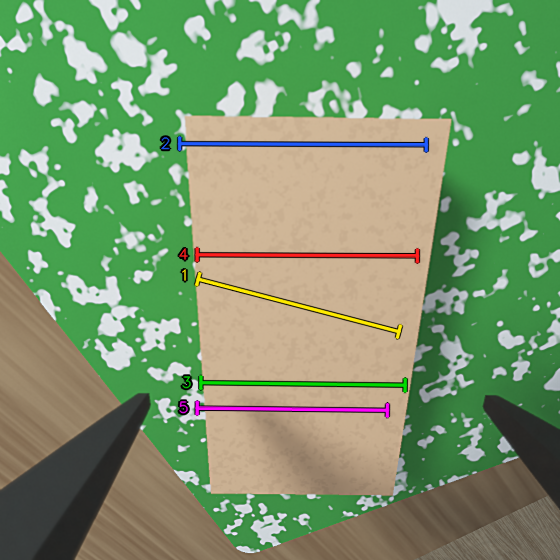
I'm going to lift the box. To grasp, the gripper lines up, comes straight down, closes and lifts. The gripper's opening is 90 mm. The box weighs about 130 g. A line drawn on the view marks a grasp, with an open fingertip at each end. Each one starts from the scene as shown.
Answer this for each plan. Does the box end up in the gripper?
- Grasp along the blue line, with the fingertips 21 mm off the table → Yes
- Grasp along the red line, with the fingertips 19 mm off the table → Yes
